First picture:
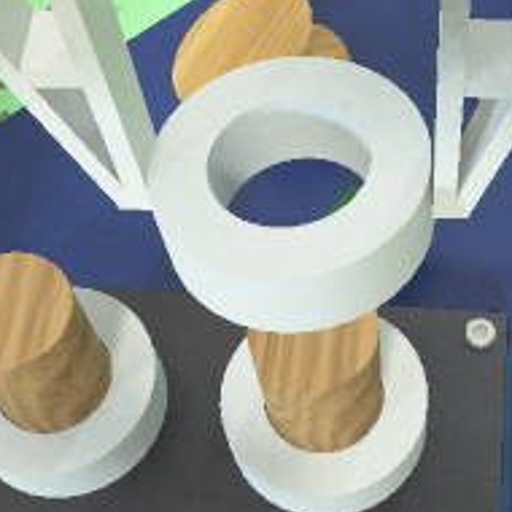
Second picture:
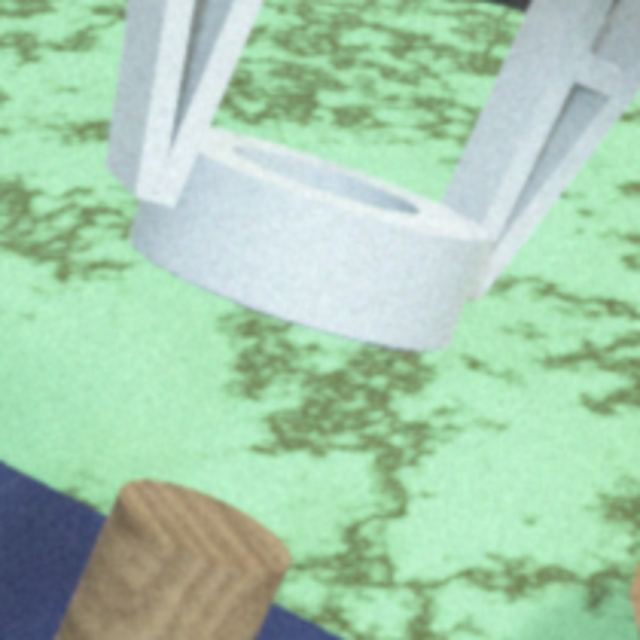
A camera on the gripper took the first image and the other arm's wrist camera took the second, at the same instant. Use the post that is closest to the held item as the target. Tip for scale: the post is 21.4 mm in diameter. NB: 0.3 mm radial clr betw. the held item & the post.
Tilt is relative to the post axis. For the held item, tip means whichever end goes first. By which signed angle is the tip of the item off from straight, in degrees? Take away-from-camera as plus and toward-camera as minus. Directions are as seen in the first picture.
-6°
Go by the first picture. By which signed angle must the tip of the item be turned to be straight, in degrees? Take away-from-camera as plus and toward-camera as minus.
+6°
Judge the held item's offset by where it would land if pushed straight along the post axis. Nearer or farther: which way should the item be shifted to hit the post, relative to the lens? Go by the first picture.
Nearer
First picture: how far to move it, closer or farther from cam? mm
closer, 3.7 mm
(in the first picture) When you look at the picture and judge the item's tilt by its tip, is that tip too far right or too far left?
The tip is too far right.
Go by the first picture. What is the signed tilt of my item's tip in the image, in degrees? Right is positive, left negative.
2°
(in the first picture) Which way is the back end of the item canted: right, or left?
It's canted left.
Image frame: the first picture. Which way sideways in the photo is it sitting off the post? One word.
right
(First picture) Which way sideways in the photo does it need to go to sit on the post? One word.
left
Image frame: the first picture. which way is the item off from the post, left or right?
right
